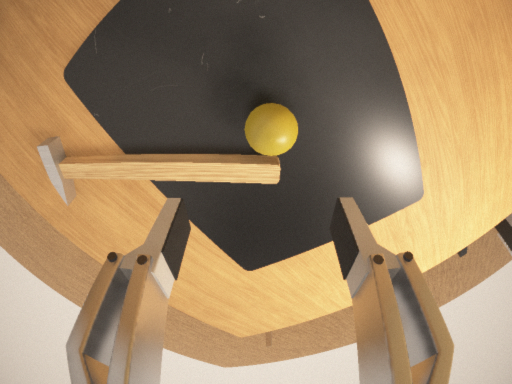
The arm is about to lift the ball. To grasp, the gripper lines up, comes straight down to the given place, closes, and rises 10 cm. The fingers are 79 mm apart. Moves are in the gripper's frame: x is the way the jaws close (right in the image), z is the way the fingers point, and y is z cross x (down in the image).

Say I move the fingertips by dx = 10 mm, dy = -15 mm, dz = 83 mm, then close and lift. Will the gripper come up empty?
No.

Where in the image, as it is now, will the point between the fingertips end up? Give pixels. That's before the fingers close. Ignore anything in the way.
(272, 128)
